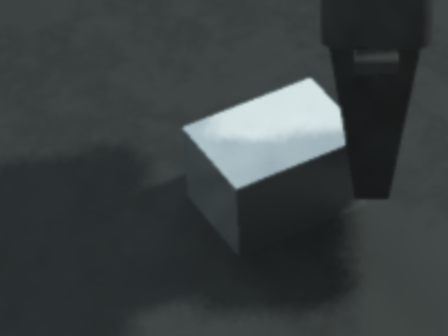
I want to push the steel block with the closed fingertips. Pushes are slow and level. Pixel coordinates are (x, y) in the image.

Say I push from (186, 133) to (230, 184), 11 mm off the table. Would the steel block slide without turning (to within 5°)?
No
